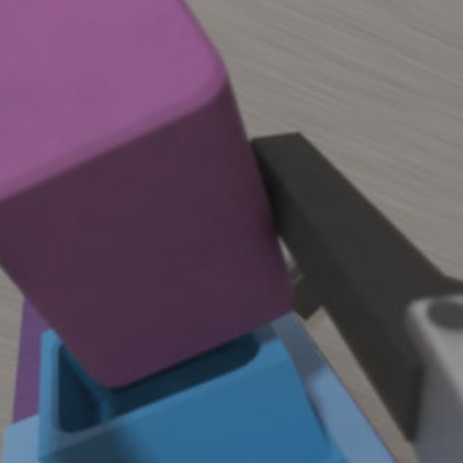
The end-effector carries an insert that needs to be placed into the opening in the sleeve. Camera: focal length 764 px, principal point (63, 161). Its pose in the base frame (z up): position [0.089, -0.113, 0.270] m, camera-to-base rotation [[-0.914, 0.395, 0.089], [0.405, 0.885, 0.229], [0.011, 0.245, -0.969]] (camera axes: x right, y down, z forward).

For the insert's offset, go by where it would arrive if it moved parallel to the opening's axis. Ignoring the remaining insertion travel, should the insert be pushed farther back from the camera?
Yes.
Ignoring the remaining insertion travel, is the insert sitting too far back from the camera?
No.
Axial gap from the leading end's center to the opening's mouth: 15 mm
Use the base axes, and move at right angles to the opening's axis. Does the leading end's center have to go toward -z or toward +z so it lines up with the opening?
-z
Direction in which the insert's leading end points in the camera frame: [0.36, 0.61, 0.71]
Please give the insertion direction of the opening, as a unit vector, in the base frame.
[0.00, 1.00, 0.00]
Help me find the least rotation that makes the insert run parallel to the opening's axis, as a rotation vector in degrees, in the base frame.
[32, 0, -2]
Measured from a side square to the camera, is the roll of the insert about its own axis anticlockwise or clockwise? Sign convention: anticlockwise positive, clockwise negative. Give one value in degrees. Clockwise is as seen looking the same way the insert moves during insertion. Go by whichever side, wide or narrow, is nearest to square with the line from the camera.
-4
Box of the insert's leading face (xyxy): [55, 161, 298, 391]
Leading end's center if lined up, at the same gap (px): (116, 279)
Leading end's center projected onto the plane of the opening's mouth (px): (193, 334)
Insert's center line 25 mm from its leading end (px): (123, 190)
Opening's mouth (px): (146, 343)
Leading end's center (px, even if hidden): (164, 268)
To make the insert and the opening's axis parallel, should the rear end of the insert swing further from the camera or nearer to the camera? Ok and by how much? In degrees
32° further
